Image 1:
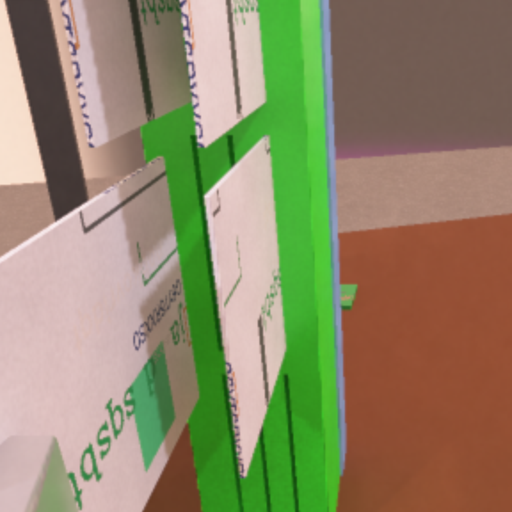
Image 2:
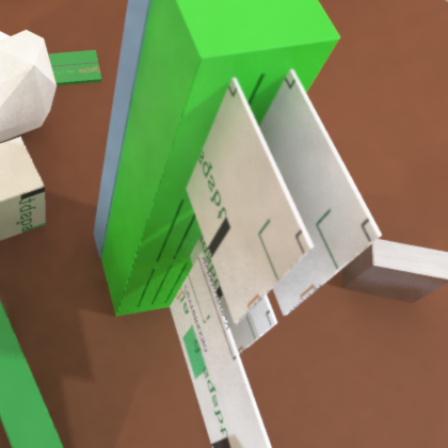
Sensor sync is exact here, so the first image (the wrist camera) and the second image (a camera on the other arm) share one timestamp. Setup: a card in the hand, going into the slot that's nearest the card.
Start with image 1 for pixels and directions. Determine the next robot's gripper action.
It's lined up and straight, so push it straight in.
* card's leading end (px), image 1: (181, 286)
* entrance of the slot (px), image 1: (208, 250)
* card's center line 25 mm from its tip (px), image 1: (139, 340)
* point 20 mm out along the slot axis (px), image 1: (184, 282)
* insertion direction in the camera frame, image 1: [0.00, -0.44, 0.90]
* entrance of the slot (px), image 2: (168, 234)
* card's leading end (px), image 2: (184, 282)
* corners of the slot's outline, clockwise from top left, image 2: (180, 201), (184, 200), (158, 260), (155, 261)
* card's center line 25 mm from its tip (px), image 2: (203, 342)
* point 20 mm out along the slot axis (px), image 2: (182, 277)
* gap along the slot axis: 0.0223 m
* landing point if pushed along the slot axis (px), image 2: (168, 234)
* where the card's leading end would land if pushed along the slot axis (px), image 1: (208, 250)
